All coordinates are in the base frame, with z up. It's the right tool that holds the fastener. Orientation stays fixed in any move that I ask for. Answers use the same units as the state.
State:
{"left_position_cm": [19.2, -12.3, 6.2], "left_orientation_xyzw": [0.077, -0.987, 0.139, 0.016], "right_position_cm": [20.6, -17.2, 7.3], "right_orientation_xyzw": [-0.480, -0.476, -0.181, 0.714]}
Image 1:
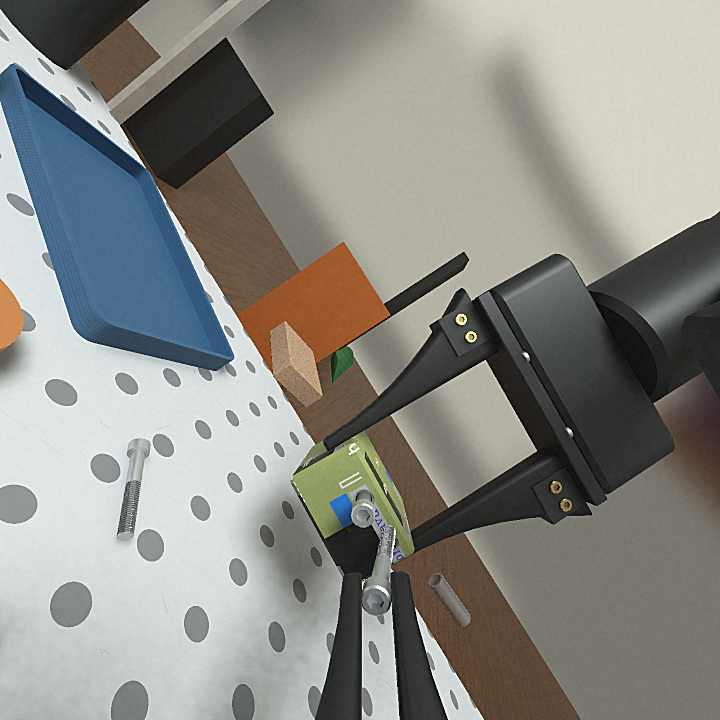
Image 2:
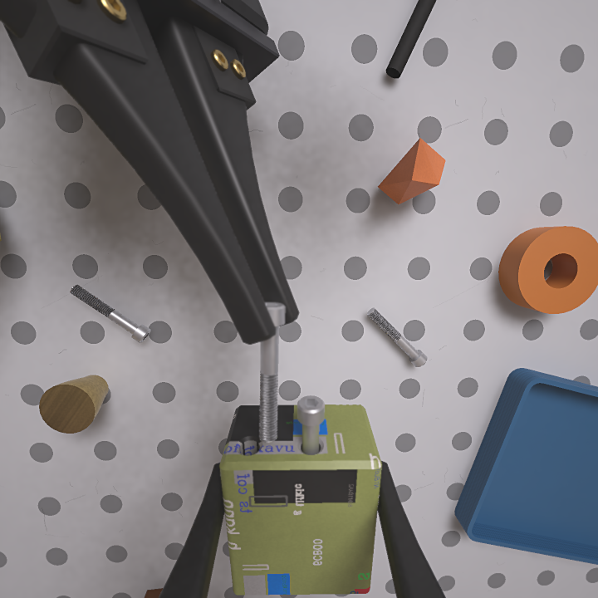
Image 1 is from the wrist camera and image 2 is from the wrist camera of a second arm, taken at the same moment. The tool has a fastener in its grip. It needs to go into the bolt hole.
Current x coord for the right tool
20.6 cm
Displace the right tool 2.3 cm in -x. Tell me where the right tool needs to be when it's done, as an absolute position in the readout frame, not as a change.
[18.3, -17.2, 7.3]
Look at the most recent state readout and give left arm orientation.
[0.077, -0.987, 0.139, 0.016]
